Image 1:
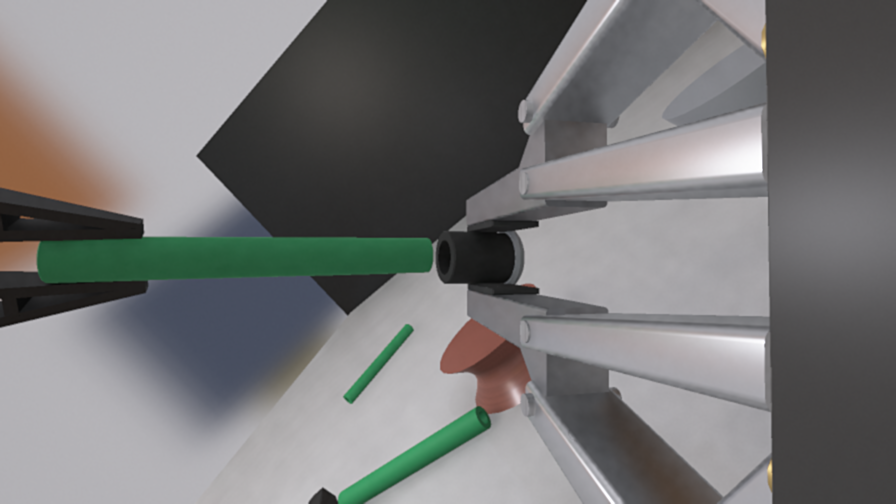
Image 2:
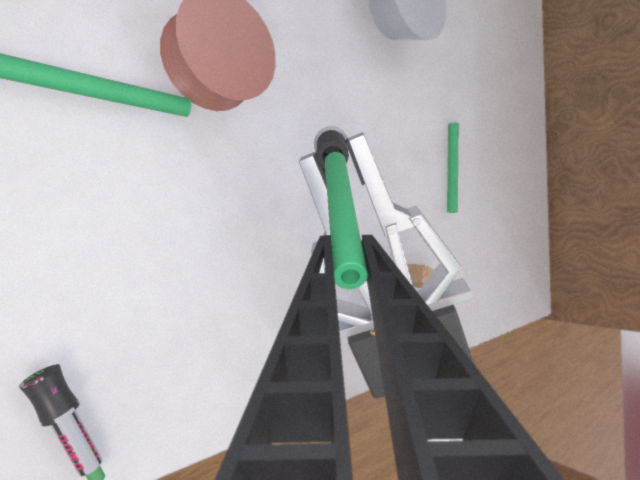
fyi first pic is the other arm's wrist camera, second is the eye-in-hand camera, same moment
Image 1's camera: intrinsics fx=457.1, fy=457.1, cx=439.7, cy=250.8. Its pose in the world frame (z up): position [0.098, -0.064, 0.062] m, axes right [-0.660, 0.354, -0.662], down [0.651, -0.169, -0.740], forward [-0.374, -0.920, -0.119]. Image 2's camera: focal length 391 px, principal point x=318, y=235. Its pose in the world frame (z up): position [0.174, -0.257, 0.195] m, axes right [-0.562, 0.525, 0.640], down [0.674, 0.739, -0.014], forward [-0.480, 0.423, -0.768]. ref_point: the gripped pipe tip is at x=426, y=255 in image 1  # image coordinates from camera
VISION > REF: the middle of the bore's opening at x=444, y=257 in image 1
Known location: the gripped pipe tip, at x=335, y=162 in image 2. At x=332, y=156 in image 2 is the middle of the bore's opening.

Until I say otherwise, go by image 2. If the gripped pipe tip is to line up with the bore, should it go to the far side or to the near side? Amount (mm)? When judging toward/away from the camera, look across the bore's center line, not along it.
1.1 mm to the near side
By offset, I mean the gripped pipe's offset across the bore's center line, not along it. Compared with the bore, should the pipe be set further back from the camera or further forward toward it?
Further forward
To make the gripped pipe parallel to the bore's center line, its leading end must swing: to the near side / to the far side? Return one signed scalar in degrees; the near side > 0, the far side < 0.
-3
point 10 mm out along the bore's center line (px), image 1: x=414, y=257
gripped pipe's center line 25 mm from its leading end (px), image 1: x=346, y=256
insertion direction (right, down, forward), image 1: [0.93, 0.01, 0.36]
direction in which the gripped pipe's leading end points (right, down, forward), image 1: [0.91, -0.01, 0.41]
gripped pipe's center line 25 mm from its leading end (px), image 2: x=338, y=182
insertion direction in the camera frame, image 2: [-0.01, -0.49, 0.87]
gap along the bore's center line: 6.3 mm
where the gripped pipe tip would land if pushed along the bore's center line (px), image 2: x=334, y=158
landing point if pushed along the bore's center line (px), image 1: x=445, y=255
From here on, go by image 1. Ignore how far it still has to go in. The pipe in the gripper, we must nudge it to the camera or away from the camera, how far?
Away from the camera, 1.3 mm.
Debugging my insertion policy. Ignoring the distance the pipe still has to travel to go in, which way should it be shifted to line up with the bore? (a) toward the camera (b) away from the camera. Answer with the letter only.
b
